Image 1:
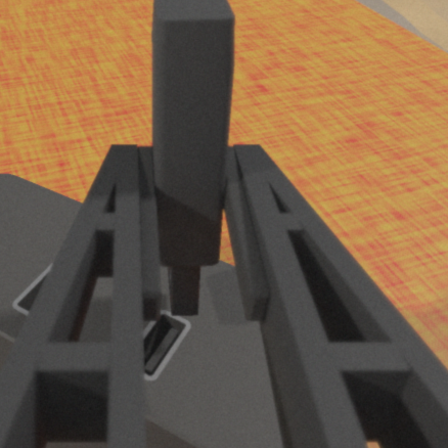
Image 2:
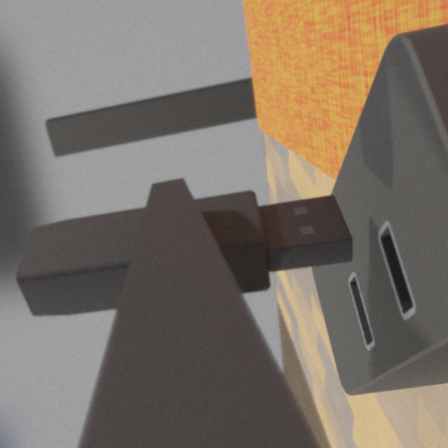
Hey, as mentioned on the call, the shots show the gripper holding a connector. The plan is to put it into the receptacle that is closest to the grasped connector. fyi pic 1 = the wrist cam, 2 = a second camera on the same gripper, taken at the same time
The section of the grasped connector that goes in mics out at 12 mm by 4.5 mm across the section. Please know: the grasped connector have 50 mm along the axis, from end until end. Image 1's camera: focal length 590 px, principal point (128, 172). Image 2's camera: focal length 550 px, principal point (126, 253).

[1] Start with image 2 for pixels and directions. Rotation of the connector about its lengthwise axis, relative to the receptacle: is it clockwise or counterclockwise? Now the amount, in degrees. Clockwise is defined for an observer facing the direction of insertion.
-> counterclockwise, 31.8 deg

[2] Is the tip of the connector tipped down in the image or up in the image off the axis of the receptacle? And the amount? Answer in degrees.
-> down, 1.6 deg

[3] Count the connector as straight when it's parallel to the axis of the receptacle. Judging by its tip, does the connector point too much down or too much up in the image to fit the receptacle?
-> down

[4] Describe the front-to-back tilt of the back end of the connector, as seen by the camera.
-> Leaning away from the camera

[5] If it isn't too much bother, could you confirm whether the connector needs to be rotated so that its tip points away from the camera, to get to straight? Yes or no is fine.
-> Yes

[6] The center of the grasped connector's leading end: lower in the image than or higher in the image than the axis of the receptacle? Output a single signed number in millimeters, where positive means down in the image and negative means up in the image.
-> -8

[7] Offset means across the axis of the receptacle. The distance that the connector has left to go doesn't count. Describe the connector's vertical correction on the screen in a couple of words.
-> Move it down

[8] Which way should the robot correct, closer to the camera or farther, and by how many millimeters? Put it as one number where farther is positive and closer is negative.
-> -2 mm
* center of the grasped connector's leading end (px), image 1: (182, 291)
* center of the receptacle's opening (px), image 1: (157, 343)
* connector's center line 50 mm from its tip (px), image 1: (191, 4)
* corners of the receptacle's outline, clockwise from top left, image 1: (162, 313), (187, 324), (151, 377), (125, 363)
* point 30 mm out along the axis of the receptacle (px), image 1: (163, 209)
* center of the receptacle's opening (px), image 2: (396, 269)
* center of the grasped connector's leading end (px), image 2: (342, 226)
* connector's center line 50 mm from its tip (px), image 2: (35, 270)
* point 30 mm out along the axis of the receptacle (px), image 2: (192, 301)
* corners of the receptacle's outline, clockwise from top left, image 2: (388, 224), (414, 306), (403, 315), (380, 237)
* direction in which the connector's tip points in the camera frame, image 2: [0.97, -0.14, -0.20]
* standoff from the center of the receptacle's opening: 6 mm
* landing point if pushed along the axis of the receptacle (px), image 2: (381, 220)
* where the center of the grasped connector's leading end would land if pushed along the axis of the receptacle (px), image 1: (180, 312)
